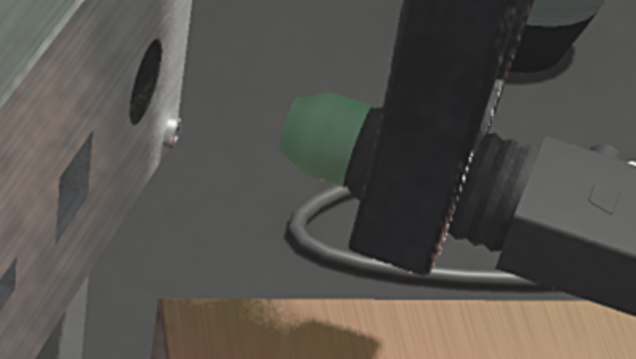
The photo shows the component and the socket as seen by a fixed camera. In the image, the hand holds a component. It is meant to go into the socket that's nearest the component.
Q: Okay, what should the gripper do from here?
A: It's lined up and straight, so push it straight in.
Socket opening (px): (146, 82)
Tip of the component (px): (288, 124)
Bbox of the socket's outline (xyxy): [130, 40, 161, 123]
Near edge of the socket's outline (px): (135, 79)
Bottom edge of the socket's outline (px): (134, 123)
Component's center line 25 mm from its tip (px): (438, 174)
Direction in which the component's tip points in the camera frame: [-0.92, -0.35, 0.18]
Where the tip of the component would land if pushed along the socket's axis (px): (146, 82)
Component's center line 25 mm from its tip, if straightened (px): (439, 168)
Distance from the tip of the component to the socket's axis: 0.0001 m
